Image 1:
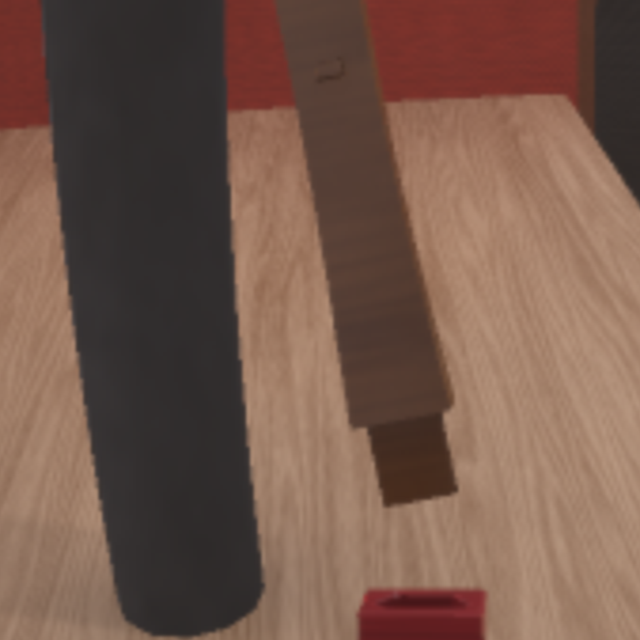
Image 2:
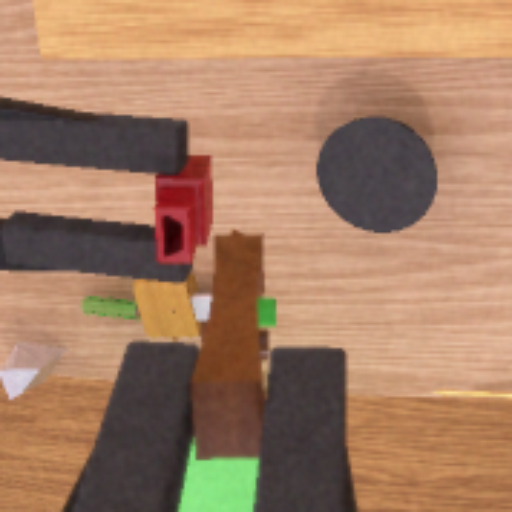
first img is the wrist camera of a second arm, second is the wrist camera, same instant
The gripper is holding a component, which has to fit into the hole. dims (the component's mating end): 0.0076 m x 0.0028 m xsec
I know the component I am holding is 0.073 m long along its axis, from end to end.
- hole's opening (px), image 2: [173, 236]
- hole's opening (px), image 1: [422, 599]
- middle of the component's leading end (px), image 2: [240, 248]
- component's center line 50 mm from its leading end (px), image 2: [233, 349]

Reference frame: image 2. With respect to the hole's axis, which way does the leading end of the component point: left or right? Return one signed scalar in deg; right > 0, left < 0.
-1

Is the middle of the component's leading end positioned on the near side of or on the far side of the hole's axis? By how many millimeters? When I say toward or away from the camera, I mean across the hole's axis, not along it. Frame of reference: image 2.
near side, 4.4 mm
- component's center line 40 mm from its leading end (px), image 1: [340, 103]
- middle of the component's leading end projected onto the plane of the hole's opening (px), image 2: [243, 233]
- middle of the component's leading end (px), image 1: [422, 498]
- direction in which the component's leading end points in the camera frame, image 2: [-0.06, -0.13, 0.99]
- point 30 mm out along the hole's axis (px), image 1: [416, 274]

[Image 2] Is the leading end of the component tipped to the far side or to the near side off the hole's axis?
far side

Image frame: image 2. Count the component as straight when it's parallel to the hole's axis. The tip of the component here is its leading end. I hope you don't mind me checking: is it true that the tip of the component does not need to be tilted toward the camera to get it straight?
No
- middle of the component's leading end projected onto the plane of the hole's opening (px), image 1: [423, 555]
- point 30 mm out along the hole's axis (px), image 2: [146, 318]

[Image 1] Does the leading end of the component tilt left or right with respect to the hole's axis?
right

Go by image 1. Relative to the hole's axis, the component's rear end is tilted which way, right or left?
left
